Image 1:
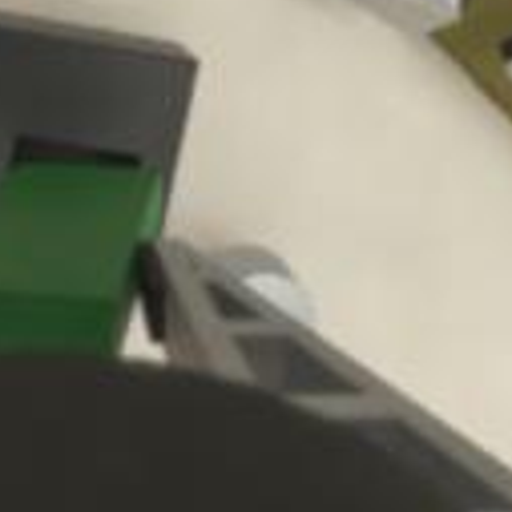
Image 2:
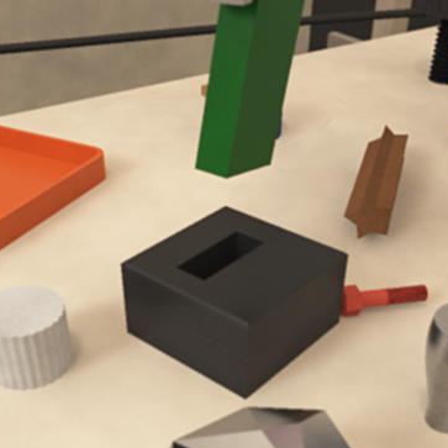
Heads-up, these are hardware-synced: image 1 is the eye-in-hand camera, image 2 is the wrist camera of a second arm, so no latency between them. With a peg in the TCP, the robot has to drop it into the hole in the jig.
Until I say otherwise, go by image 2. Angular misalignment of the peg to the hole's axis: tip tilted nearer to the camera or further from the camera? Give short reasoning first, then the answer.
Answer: If it were straight, the peg would be seen about 66° from end-on
It's seen about 76° from end-on
Its tail end leans 76 - 66 = 10° further from the camera, so its tip points nearer to the camera
=> Nearer
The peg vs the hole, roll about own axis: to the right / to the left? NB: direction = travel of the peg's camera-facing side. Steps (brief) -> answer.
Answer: Across its tip, its midline runs from (219, 162) to (249, 171)
Matched to the hole, that would run from (221, 161) to (248, 171)
So it's rolled about 10° to the right
=> Right
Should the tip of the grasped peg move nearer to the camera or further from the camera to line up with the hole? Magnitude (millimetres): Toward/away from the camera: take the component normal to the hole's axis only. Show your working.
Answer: Image 2: tip at (234, 166), hole at (221, 254)
Image 1: tip at (89, 190), hole at (74, 168)
Let g be the gap along the axis, d the offset away from image 2's camera, and s the offset to the right in image 2
s ≈ 3.5 mm
In image 2 it looks 24.7 mm out along the axis: 0.86 g + 0.51 d = 24.7
In image 1 it looks 1.9 mm across the axis (right is positive): -0.96 d - 0.28 s = 1.9
Solving: g = 30.5 mm, d = -3.0 mm
=> 3.0 mm further
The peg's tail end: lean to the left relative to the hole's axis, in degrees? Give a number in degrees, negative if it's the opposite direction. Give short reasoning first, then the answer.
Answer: Tip at (234, 166)
30 mm back along its center line: (255, 53)
If it were straight, that would be at (236, 56)
The difference has a component of 18.9 px to the right
At about 3.86 px/mm, that's 18.9 / 3.86 = 4.9 mm
Its tail end leans asin(4.9 / 30) = 9° that way, so its tip points to the left
=> -9
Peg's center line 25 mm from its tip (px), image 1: (67, 226)
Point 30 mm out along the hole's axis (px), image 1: (84, 212)
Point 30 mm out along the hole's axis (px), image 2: (222, 164)
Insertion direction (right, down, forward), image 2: [0.01, 0.78, 0.63]
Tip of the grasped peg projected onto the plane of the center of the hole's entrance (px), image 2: (232, 259)
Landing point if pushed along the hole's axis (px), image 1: (78, 149)
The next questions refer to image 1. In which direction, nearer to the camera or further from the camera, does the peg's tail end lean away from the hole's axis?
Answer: Nearer
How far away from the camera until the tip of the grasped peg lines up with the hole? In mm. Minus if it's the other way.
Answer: 4.2
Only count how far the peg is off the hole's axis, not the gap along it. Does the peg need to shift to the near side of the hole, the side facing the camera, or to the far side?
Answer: far
